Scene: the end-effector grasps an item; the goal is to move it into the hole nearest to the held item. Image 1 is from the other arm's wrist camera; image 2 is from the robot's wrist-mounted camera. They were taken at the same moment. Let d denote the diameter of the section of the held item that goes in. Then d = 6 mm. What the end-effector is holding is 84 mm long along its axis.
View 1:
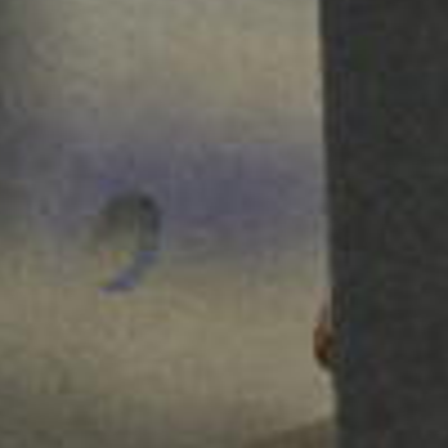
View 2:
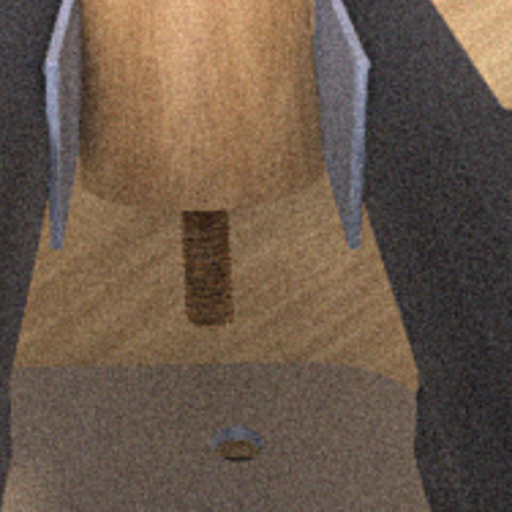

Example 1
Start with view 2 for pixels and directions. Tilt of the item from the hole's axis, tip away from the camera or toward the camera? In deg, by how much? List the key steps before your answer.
If it were straight, the item would be seen about 59° from end-on
It's seen about 65° from end-on
Its rear end leans 65 - 59 = 6° away from the camera, so its tip points toward the camera
So: Toward, 6°
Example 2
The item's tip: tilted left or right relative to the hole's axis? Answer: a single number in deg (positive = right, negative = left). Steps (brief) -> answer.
Tip at (209, 318)
30 mm back along its center line: (197, 72)
If it were straight, that would be at (205, 80)
The difference has a component of 7.9 px left
At about 8.35 px/mm, that's 7.9 / 8.35 = 0.9 mm
Its rear end leans asin(0.9 / 30) = 2° that way, so its tip points right
So: +2
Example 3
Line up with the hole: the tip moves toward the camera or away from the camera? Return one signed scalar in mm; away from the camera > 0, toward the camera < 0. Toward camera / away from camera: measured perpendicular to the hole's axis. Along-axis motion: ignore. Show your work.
View 2: tip at (209, 318), hole at (237, 443)
View 1: tip at (342, 324), hole at (125, 242)
Let g be the gap along the axis, d the offset away from view 2's camera, and s the offset to the right in view 2
s ≈ -3.1 mm
In view 2 it looks 13.2 mm out along the axis: 0.81 g + 0.59 d + 0.01 s = 13.2
In view 1 it looks 0.8 mm across the axis (down is positive): 0.93 d + 0.37 s = 0.8
Solving: g = 14.8 mm, d = 2.1 mm
So: -2.1
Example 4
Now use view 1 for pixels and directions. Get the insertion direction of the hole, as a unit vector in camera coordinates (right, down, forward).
[-0.84, -0.25, 0.48]
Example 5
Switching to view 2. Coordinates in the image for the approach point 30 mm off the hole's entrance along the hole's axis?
(233, 207)
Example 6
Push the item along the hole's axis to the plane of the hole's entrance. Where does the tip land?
(212, 431)
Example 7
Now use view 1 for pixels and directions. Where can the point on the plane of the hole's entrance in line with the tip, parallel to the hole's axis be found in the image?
(159, 266)
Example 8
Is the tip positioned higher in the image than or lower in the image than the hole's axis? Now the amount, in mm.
Lower, 0.8 mm
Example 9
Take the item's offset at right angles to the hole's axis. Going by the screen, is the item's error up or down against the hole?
The error is down on the screen.
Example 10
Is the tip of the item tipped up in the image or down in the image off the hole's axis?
Up
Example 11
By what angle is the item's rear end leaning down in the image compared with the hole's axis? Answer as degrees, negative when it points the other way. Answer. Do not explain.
+5
